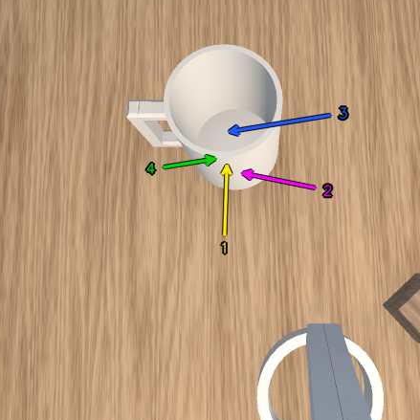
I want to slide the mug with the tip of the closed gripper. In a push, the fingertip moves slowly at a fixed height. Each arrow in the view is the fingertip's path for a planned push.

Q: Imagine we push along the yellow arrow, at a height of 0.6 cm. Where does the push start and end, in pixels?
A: From (224, 234) to (226, 165)

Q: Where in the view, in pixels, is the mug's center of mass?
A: (222, 130)

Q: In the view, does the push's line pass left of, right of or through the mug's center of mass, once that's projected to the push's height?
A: Through it

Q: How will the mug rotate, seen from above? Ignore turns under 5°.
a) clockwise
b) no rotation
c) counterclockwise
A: b
